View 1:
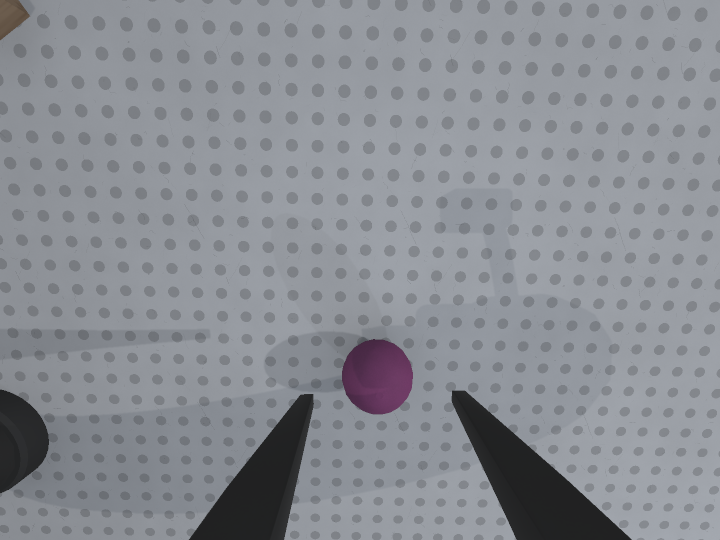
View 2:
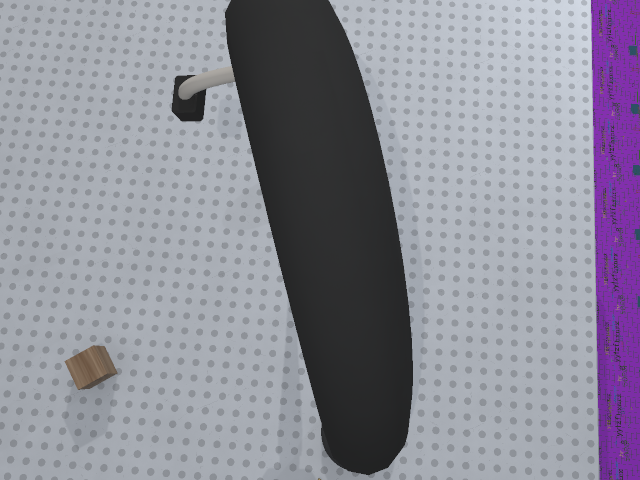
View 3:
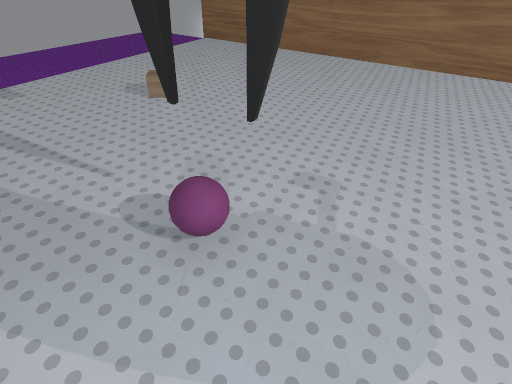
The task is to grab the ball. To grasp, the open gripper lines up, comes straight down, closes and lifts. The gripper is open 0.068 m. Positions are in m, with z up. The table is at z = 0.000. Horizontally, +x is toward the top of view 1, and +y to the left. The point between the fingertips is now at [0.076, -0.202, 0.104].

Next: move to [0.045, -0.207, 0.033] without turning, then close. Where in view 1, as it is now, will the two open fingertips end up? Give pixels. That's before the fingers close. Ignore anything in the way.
[334, 381] and [426, 379]

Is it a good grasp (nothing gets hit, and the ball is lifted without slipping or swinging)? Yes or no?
Yes
